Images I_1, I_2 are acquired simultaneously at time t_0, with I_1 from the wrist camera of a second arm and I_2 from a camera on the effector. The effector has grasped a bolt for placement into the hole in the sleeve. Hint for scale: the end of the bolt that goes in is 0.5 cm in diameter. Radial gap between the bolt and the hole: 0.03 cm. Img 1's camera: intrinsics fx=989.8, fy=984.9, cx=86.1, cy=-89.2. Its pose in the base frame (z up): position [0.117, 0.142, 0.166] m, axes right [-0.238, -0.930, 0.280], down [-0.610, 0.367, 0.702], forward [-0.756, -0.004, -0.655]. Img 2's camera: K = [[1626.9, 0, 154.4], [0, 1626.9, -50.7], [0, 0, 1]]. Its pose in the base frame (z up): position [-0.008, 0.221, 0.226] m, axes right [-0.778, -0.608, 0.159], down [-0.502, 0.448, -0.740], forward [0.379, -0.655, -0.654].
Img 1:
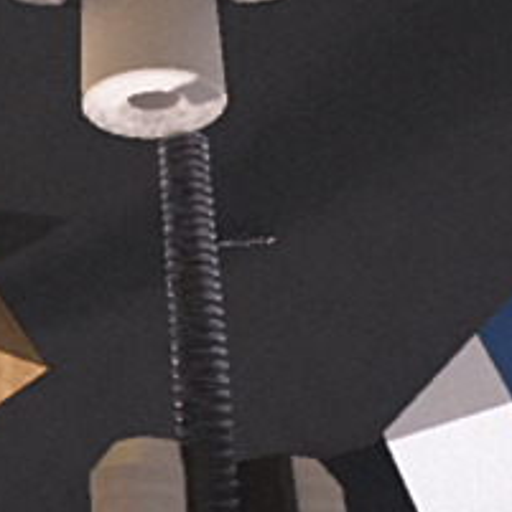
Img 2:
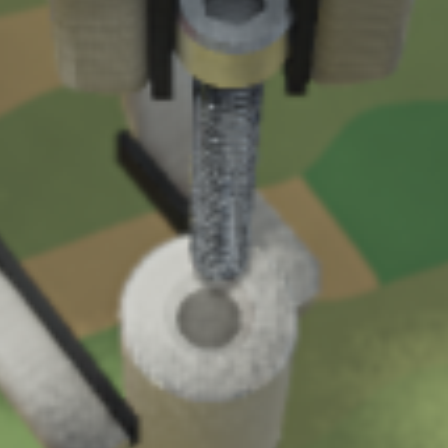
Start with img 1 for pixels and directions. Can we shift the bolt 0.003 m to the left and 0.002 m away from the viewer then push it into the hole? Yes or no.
Yes. It's already straight, so go ahead.
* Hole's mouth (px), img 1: (154, 107)
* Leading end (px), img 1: (183, 139)
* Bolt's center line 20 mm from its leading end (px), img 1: (199, 352)
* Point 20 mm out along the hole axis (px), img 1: (166, 306)
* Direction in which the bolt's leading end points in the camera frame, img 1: [-0.01, -0.78, 0.62]
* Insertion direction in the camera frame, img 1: [-0.01, -0.79, 0.62]
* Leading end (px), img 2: (218, 256)
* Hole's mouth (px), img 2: (209, 313)
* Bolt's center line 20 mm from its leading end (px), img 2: (225, 139)
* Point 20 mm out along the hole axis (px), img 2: (214, 206)
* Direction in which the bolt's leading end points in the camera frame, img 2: [0.01, 0.58, 0.82]
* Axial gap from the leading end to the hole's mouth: 0.005 m
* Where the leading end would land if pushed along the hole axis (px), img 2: (217, 279)
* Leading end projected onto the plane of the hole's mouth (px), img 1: (179, 98)

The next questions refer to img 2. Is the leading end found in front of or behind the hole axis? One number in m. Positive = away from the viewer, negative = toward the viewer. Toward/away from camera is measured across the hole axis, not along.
+0.003

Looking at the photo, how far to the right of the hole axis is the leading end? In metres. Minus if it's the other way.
+0.001

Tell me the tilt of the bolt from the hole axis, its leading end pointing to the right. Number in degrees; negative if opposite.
0
